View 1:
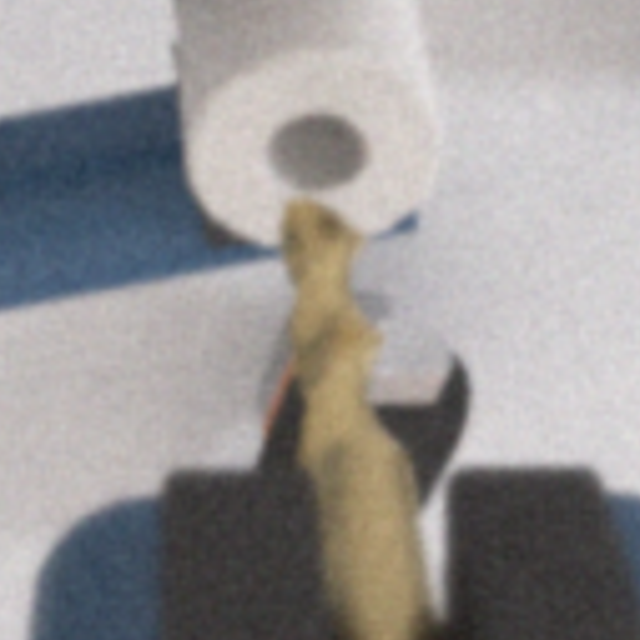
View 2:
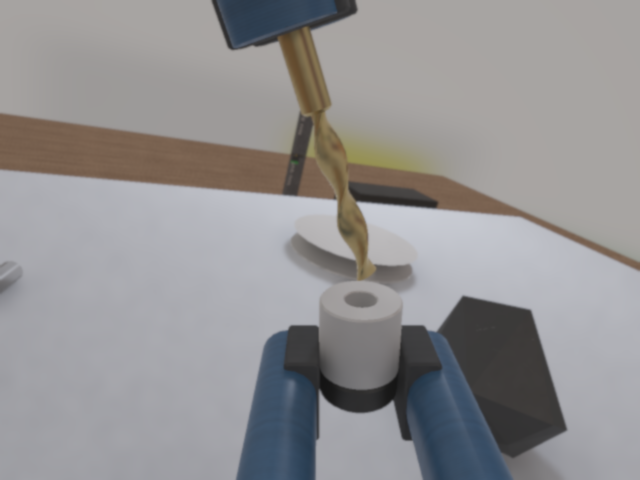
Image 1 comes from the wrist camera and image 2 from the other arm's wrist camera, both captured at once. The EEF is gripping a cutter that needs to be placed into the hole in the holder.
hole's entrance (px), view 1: (315, 155)
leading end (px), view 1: (321, 223)
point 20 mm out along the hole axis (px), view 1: (347, 356)
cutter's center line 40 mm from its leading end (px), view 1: (365, 534)
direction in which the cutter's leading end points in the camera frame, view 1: [0.00, -0.31, 0.95]
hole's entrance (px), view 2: (360, 298)
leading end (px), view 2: (366, 274)
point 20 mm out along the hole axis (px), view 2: (364, 209)
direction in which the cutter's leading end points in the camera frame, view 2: [0.30, 0.89, 0.35]
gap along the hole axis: 6.0 mm
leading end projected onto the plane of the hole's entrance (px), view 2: (365, 299)
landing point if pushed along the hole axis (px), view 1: (313, 167)

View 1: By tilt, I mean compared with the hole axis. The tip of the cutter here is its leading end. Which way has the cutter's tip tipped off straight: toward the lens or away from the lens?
Away from the lens, by 17°.

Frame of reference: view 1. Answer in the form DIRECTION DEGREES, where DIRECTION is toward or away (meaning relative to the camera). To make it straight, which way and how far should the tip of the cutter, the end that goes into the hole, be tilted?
toward 17

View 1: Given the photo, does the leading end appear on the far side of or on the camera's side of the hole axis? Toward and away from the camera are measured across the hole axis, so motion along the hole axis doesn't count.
far side

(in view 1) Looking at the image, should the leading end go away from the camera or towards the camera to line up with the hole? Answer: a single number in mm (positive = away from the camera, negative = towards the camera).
-1.0
